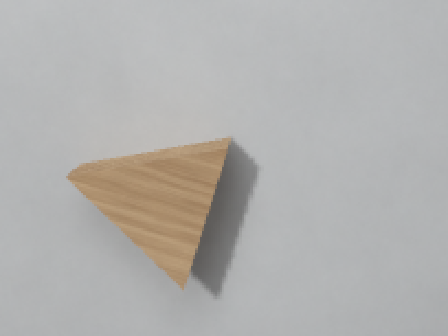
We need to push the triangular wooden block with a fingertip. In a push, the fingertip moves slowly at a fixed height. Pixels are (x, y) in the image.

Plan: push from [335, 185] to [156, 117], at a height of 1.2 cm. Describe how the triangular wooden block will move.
It slides, and turns counterclockwise by about 55° (seen from above).
